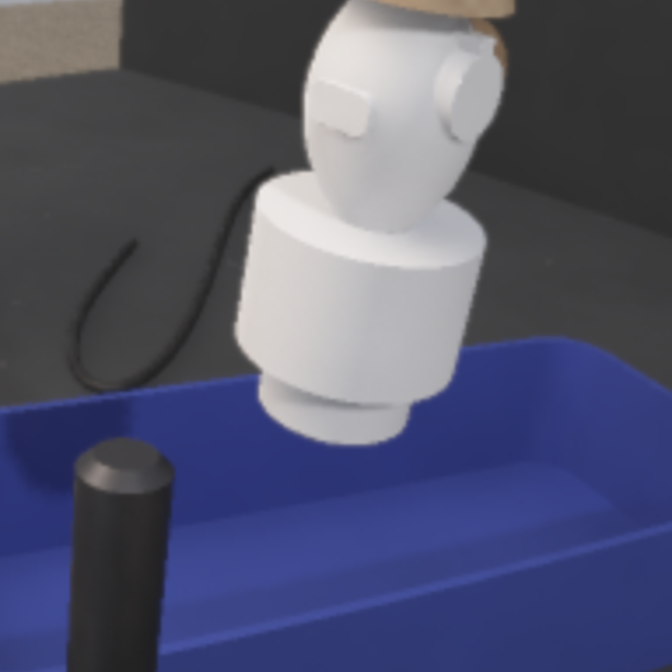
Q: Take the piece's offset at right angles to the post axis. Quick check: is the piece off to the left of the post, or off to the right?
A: It's off to the right.
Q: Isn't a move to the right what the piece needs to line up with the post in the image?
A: No
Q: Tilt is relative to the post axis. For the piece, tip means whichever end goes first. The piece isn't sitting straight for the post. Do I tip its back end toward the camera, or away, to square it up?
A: Away
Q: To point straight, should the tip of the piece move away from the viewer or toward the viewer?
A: toward
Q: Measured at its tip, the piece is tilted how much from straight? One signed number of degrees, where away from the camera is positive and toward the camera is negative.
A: +5°
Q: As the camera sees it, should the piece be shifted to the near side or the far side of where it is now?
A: the near side
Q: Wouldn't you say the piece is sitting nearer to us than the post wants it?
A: No
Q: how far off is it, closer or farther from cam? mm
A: farther, 18.0 mm
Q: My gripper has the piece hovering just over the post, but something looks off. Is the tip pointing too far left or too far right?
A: Too far left.
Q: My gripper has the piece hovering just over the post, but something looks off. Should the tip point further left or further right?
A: Further right.
